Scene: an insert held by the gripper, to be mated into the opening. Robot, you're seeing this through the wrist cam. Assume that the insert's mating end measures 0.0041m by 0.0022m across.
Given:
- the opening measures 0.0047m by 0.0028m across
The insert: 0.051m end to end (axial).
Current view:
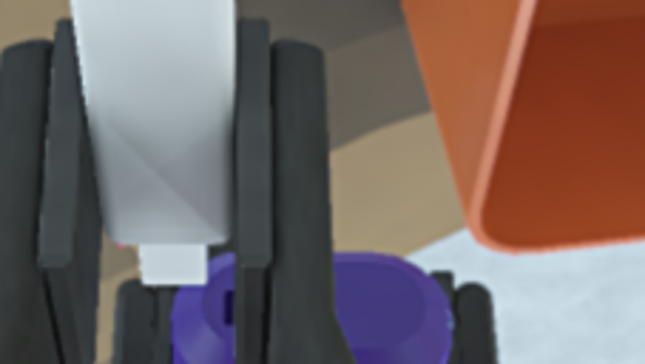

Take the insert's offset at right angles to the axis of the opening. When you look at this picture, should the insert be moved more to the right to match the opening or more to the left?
right

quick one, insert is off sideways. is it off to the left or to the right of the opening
to the left
